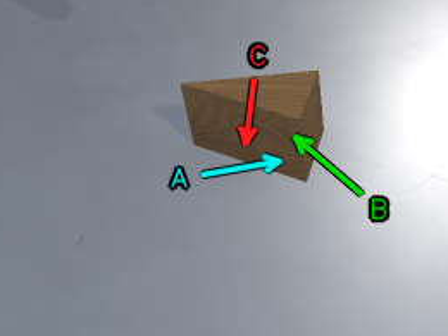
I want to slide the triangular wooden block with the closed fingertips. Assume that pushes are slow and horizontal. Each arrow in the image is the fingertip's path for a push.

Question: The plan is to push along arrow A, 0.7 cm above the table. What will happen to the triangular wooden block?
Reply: It slides, and turns counterclockwise by about 15° (seen from above).

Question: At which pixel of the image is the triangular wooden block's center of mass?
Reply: [270, 122]

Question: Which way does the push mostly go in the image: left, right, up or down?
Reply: right
